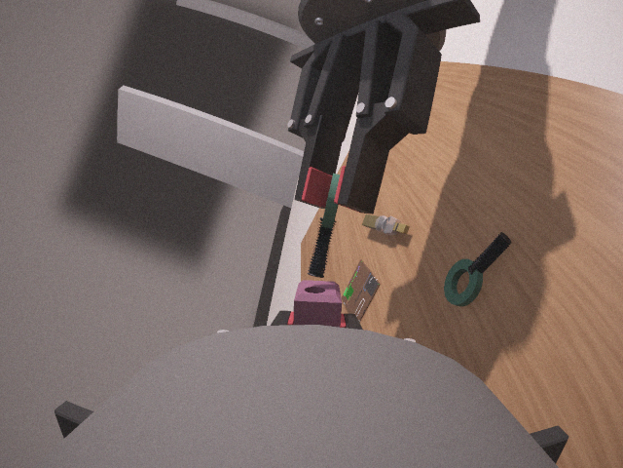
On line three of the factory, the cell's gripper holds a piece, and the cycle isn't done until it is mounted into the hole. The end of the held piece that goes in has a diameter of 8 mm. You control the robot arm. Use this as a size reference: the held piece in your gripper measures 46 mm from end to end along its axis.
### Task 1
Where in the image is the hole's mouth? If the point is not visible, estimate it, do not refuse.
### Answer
(314, 289)
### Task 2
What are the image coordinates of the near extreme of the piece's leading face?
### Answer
(315, 276)
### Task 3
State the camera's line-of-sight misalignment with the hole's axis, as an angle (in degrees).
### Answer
72
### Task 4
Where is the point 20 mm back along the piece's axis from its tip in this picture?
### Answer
(325, 231)
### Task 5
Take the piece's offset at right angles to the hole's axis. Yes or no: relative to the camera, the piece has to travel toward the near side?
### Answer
Yes
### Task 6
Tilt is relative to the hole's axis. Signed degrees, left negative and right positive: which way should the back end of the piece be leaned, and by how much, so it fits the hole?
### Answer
-10°
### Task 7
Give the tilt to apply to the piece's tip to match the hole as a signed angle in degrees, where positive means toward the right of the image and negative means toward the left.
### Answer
+10°
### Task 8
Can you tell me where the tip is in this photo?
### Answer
(315, 275)
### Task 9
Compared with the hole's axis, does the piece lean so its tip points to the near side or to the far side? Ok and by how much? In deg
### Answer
9 degrees to the near side
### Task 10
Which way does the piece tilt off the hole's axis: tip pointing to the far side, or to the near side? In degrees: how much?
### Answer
9 degrees to the near side
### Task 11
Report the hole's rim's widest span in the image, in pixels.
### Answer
21
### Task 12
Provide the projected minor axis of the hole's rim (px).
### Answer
6
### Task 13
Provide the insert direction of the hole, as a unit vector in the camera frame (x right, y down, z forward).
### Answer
[-0.04, 0.99, 0.14]
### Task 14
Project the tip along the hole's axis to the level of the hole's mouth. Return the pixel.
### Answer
(314, 286)
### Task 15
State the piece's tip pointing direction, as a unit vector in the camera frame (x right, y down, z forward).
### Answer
[-0.22, 0.97, -0.01]
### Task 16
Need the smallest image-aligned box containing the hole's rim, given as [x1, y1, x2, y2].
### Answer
[304, 286, 325, 293]
